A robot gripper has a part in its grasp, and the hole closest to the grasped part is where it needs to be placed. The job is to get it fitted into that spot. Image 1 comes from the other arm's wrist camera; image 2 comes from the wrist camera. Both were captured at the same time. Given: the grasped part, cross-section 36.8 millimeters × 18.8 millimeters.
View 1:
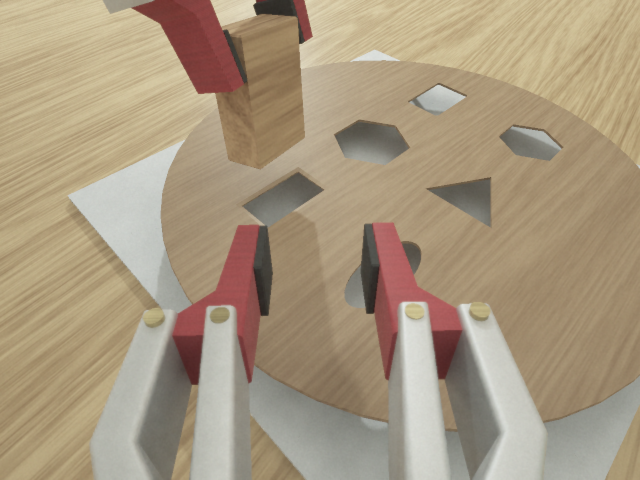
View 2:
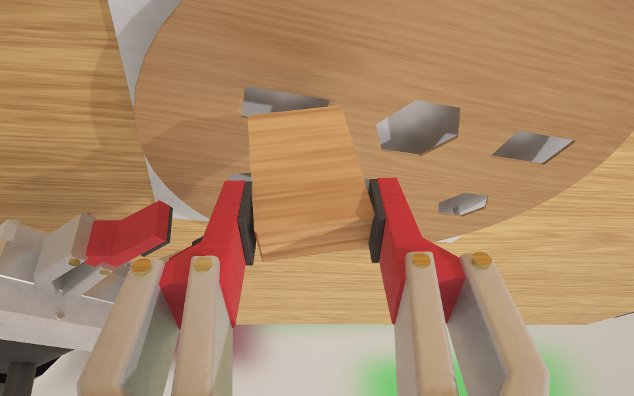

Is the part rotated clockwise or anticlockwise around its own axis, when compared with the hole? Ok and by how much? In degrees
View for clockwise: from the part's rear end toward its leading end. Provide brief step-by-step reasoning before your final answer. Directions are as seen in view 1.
Across its leading end, its midline runs from (254, 145) to (283, 153)
Matched to the hole, that would run from (257, 144) to (280, 155)
So it's rolled about 14° anticlockwise
=> anticlockwise, 14°
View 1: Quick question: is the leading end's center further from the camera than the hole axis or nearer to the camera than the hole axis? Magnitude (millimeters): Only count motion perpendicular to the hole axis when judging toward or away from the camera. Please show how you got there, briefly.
View 1: leading end at (268, 149), hole at (283, 196)
View 2: leading end at (295, 127), hole at (284, 110)
Let g be the gap along the axis, d the offset away from view 1's camera, and s the offset to the right in view 1
s ≈ -5.7 mm
In view 1 it looks 23.1 mm out along the axis: 0.73 g + 0.69 d + 0.01 s = 23.1
In view 2 it looks 6.8 mm out along the axis: 0.73 g - 0.47 d + 0.5 s = 6.8
Solving: g = 20.7 mm, d = 11.6 mm
=> further, 11.6 mm
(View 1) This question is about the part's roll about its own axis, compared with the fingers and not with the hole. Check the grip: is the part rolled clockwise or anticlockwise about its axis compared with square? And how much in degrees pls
anticlockwise, 1°
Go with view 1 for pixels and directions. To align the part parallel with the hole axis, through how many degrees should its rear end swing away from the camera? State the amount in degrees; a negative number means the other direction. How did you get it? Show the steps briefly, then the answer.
Leading end at (268, 149)
50 mm back along its center line: (254, 37)
If it were straight, that would be at (258, 44)
The difference has a component of 10.4 px further from the camera
At about 1.1 px/mm, that's 10.4 / 1.1 = 9.5 mm
Its rear end leans asin(9.5 / 50) = 11° that way, so its leading end points nearer to the camera
=> -11
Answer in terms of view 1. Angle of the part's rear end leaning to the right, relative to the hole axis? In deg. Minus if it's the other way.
-2
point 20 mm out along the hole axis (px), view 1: (281, 165)
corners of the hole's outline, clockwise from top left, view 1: (241, 204), (298, 170), (324, 188), (267, 226)
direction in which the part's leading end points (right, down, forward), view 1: [0.04, 0.78, 0.63]
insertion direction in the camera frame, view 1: [-0.02, 0.65, 0.76]
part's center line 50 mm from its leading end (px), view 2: (313, 228)
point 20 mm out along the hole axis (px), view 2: (283, 144)
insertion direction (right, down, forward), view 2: [-0.02, -0.86, 0.50]
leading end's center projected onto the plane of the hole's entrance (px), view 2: (296, 91)
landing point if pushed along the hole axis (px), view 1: (271, 181)
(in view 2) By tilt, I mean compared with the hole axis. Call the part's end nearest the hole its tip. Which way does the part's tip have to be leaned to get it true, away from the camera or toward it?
Toward
